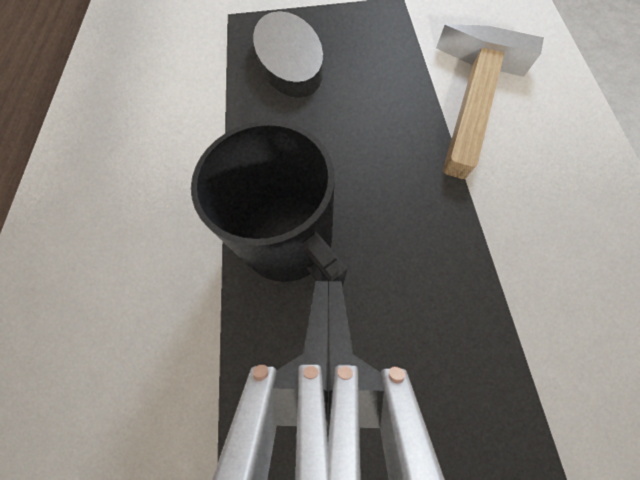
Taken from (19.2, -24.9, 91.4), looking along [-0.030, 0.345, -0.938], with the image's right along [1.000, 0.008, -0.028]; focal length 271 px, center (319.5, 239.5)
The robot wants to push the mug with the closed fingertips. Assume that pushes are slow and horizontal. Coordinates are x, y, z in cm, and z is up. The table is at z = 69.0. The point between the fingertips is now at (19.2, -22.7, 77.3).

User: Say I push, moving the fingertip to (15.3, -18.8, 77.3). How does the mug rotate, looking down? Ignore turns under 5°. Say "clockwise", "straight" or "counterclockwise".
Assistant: clockwise

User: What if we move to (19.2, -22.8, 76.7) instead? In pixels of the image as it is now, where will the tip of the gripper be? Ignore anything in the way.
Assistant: (328, 297)

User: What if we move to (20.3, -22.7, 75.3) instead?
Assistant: (347, 300)
